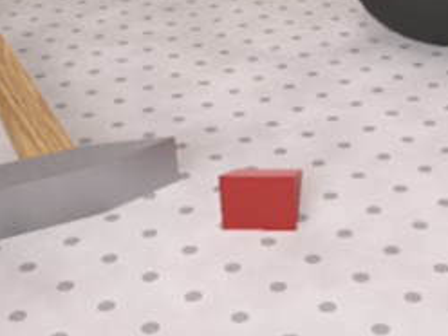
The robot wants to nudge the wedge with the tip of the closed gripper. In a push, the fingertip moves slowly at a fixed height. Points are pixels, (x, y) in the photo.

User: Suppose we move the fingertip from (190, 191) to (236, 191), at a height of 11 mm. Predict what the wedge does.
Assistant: It slides along with almost no turn.
